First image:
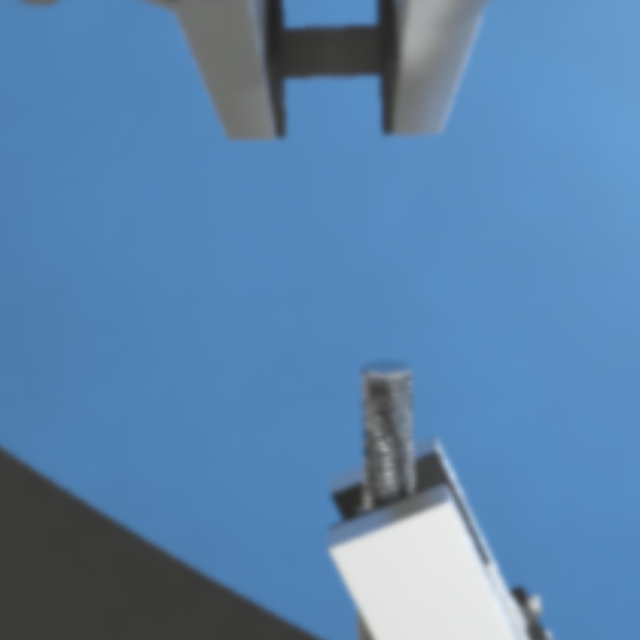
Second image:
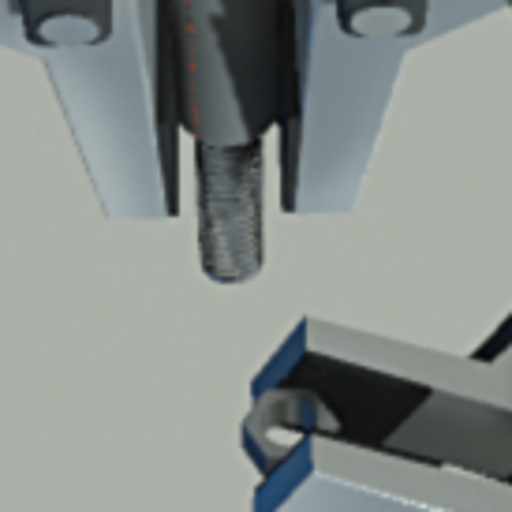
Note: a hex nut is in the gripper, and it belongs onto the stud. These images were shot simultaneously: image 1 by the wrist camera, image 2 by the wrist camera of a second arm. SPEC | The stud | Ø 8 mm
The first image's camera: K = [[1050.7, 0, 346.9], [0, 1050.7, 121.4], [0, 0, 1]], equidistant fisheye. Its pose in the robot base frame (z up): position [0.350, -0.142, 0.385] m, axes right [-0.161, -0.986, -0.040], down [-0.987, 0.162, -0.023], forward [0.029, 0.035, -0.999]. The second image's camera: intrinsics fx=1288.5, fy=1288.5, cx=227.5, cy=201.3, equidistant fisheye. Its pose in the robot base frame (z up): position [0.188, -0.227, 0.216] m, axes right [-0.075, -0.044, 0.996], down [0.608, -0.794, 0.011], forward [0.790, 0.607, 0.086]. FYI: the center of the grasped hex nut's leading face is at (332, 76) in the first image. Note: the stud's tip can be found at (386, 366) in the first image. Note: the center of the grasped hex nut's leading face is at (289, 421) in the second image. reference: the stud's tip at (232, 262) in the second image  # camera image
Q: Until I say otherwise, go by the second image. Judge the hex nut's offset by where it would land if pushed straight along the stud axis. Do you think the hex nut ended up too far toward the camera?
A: No

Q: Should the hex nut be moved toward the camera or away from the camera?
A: toward the camera

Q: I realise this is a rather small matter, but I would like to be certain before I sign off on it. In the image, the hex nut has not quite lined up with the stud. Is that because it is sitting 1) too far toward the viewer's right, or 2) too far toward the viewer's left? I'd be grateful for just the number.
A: 1

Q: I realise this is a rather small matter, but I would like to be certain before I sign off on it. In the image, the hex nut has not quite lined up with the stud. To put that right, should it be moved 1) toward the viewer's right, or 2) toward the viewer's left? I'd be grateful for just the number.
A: 2

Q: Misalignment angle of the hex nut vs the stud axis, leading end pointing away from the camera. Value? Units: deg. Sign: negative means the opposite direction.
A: 0
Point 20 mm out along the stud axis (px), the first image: (382, 235)
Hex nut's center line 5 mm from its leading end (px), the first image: (331, 40)
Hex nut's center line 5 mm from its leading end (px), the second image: (288, 440)
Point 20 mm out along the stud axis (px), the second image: (234, 362)
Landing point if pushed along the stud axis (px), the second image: (294, 222)
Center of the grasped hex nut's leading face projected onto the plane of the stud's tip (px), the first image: (342, 384)

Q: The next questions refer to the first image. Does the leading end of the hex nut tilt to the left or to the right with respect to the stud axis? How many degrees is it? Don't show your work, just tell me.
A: 0 degrees
